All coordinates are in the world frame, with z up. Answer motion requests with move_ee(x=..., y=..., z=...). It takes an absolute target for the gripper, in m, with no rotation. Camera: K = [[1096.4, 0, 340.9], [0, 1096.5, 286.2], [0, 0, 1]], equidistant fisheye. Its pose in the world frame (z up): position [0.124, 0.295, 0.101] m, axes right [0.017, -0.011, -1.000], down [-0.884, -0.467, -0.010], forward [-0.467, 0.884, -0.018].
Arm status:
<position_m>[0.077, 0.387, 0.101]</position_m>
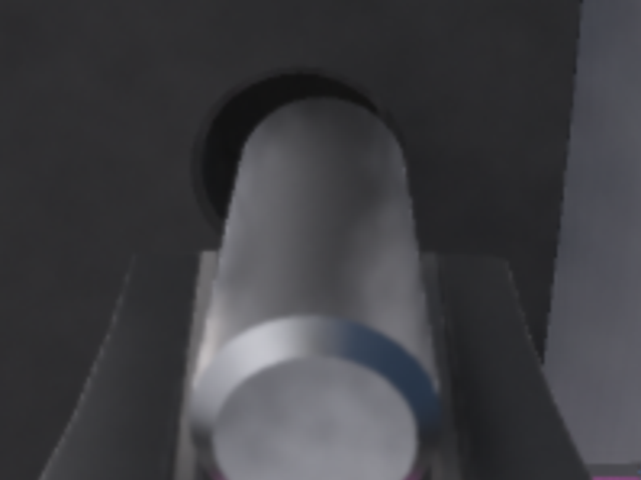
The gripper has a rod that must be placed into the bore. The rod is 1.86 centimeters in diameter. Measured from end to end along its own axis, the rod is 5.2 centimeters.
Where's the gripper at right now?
[0.077, 0.387, 0.101]
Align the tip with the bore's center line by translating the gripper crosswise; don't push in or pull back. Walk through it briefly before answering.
Now at [0.077, 0.387, 0.101]
Move by [-0.001, 0.000, 0.003]
x: 0.077 - 0.001 = 0.076
y: 0.387 + 0.000 = 0.387
z: 0.101 + 0.003 = 0.104
So: move_ee(x=0.076, y=0.387, z=0.104)
